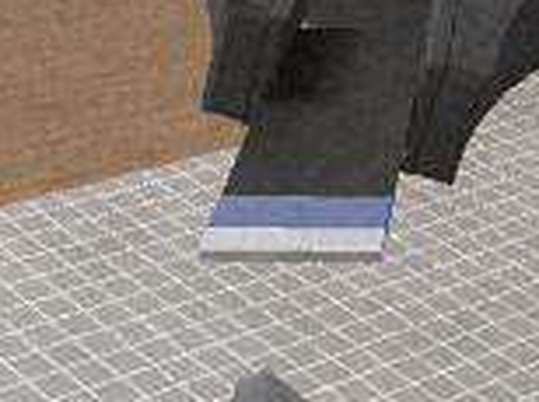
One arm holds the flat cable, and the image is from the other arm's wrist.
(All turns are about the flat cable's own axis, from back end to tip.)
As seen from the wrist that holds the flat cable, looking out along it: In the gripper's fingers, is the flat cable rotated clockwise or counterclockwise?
Clockwise
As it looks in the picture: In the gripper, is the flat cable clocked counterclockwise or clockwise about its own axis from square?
Counterclockwise
